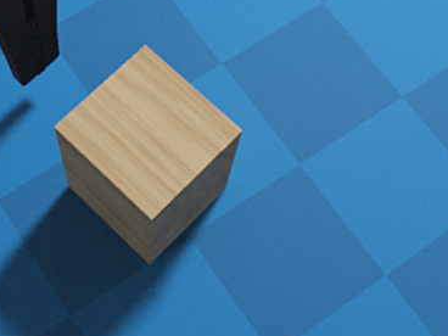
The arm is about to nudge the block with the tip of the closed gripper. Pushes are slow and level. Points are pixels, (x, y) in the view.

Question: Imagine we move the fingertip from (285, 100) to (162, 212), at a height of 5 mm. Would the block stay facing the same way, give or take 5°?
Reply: No
